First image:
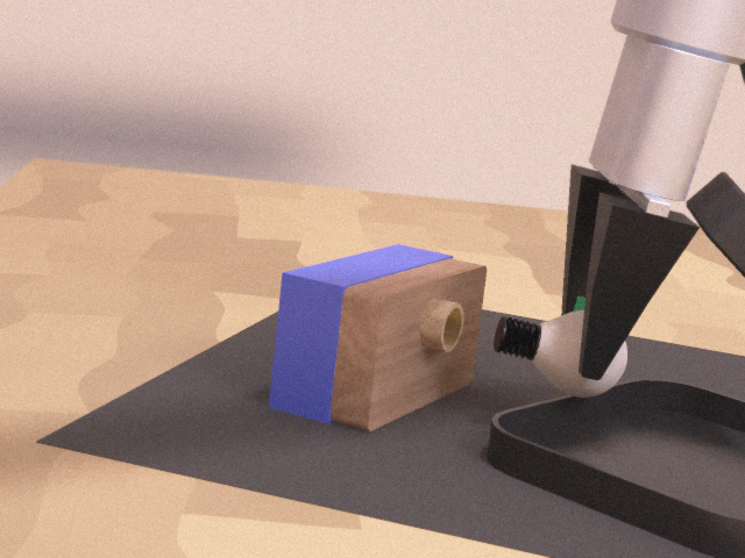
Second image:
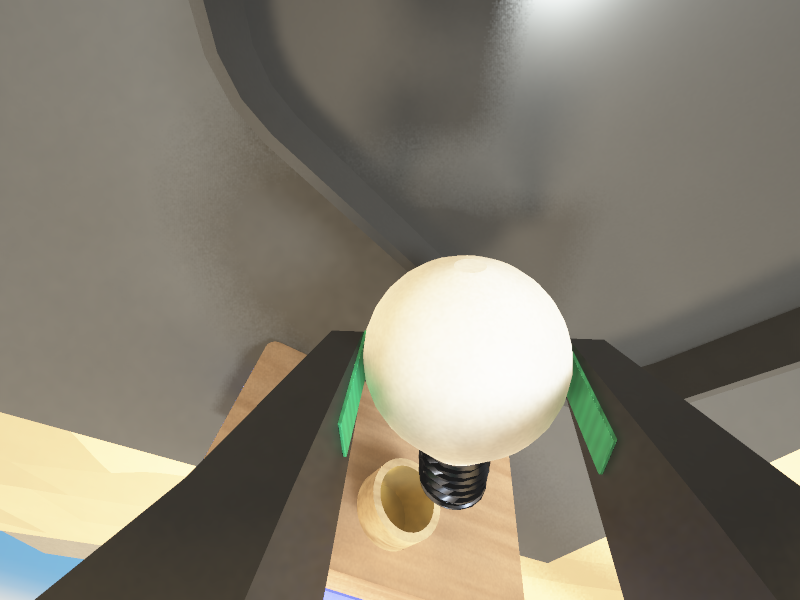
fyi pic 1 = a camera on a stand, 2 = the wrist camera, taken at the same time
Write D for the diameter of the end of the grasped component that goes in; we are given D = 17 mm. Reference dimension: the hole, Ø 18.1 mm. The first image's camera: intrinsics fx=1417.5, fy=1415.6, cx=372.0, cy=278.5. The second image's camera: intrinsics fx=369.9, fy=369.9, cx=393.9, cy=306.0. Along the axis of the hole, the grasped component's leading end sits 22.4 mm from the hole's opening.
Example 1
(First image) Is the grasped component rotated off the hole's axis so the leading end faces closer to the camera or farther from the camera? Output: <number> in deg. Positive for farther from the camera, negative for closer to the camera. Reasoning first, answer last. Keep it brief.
If it were straight, the grasped component would be seen about 69° from end-on
It's seen about 102° from end-on
Its back end leans 102 - 69 = 33° farther from the camera, so its leading end points closer to the camera
So: -33
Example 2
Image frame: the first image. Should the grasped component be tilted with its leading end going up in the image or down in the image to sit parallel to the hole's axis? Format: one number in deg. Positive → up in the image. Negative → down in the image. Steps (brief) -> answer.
Leading end at (498, 333)
50 mm back along its center line: (606, 359)
If it were straight, that would be at (605, 358)
The difference has a component of 0.3 px down in the image
At about 2.29 px/mm, that's 0.3 / 2.29 = 0.1 mm
Its back end leans asin(0.1 / 50) = 0° that way
So: 0
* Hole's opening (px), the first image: (452, 327)
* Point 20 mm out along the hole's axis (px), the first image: (493, 337)
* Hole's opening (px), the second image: (407, 497)
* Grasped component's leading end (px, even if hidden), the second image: (452, 478)
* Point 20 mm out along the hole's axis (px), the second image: (447, 473)
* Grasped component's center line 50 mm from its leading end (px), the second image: (466, 308)
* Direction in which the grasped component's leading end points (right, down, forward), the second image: [0.03, 0.85, 0.52]
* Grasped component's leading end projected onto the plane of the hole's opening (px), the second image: (406, 505)
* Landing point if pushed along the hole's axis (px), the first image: (453, 322)
